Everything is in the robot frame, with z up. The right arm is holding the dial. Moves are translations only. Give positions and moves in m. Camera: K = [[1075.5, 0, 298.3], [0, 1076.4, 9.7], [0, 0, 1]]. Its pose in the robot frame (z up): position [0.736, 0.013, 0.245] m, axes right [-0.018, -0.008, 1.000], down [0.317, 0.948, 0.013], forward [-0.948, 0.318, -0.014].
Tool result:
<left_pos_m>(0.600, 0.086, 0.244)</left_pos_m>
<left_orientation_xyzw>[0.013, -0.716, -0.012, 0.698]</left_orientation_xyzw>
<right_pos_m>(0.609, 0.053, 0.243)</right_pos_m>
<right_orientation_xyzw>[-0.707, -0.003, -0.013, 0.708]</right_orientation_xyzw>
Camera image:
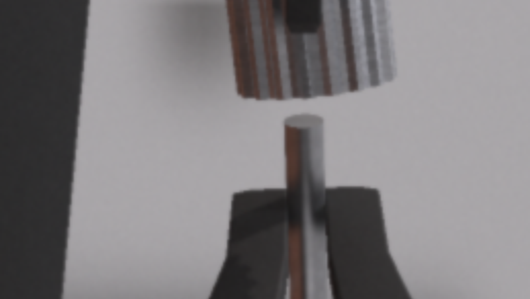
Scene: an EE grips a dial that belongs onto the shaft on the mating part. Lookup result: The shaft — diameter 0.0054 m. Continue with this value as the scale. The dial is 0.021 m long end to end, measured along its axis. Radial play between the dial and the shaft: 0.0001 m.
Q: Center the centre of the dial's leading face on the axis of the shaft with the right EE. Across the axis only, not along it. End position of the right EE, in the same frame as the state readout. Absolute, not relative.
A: (0.600, 0.054, 0.241)

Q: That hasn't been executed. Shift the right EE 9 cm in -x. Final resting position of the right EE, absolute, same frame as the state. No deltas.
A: (0.519, 0.053, 0.243)
